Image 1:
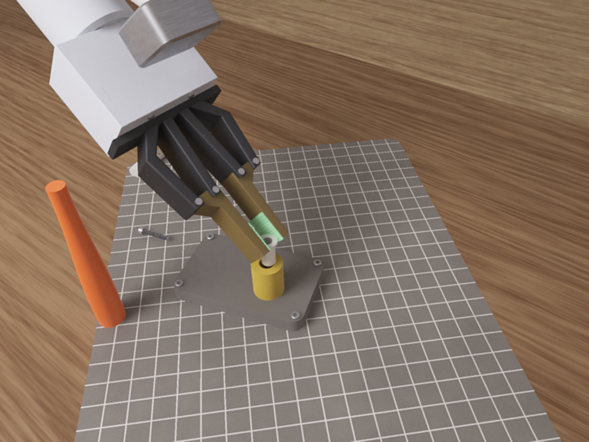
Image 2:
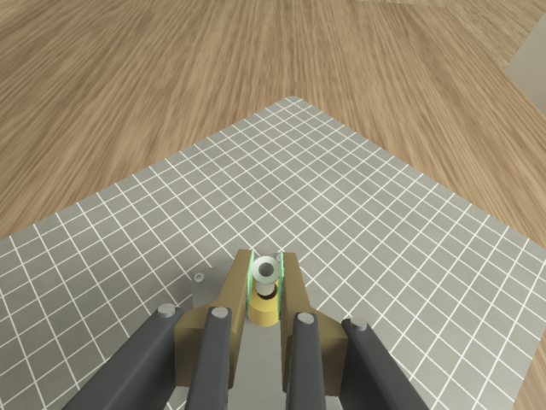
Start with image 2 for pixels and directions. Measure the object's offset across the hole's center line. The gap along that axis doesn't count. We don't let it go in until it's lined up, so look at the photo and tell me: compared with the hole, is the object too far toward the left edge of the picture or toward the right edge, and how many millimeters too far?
Toward the left edge, 1.0 mm
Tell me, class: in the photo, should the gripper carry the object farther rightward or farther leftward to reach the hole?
It should carry it farther rightward.
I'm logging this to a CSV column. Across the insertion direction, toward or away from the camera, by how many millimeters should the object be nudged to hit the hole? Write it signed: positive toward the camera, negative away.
1.0
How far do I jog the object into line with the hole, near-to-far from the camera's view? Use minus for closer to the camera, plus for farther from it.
-1.0 mm
